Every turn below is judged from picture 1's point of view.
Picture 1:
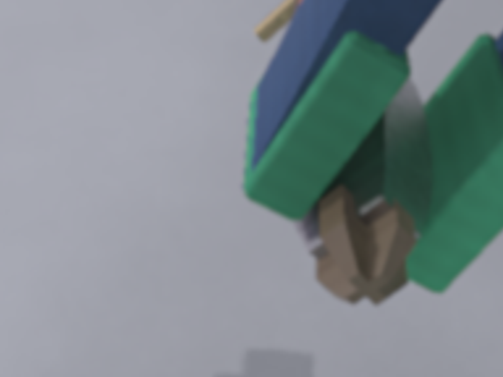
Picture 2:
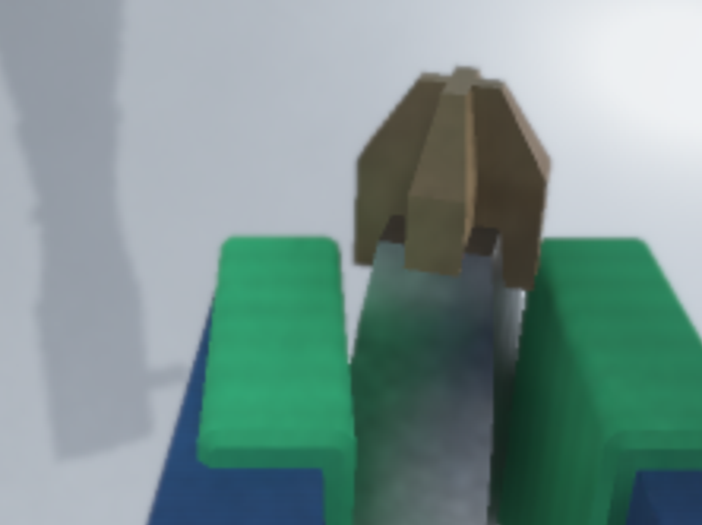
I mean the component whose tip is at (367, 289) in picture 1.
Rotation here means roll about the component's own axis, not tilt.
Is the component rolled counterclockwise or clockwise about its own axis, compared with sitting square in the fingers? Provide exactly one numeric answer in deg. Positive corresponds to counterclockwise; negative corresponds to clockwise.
-16.6

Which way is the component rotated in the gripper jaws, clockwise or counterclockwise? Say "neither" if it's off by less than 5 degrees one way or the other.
clockwise
